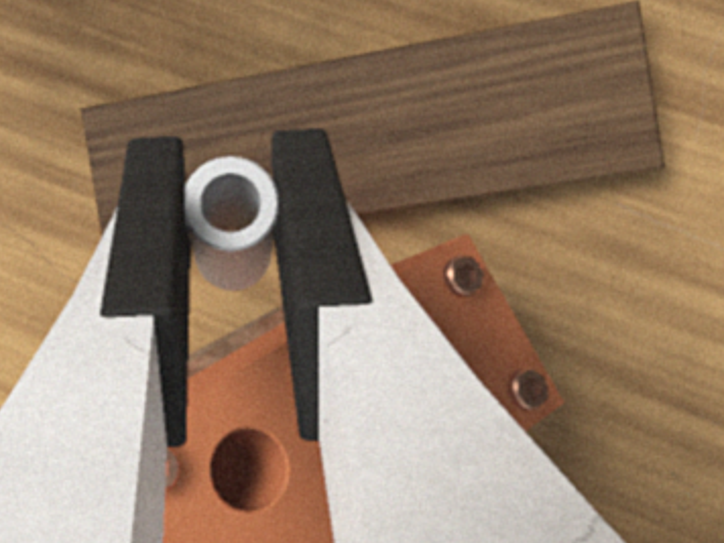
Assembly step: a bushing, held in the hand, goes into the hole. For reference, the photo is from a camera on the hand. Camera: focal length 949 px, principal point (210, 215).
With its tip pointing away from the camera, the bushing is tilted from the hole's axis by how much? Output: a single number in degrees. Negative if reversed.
+20

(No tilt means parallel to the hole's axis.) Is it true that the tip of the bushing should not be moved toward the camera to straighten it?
No

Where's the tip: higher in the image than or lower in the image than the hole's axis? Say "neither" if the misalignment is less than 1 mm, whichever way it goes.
Higher

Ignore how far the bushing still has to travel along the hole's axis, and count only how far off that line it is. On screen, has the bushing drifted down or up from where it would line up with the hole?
Up

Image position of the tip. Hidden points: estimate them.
(233, 252)

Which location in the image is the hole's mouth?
(250, 469)

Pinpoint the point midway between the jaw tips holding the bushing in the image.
(229, 191)

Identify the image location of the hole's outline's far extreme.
(285, 457)

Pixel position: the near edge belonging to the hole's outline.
(213, 482)

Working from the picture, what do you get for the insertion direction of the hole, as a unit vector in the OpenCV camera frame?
[-0.32, 0.25, 0.92]

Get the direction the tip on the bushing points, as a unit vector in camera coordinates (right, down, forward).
[0.03, 0.23, 0.97]

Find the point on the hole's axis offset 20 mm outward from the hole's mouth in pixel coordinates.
(307, 469)

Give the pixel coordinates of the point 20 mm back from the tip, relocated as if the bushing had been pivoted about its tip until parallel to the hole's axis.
(286, 219)

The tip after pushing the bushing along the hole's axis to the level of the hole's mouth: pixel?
(223, 258)
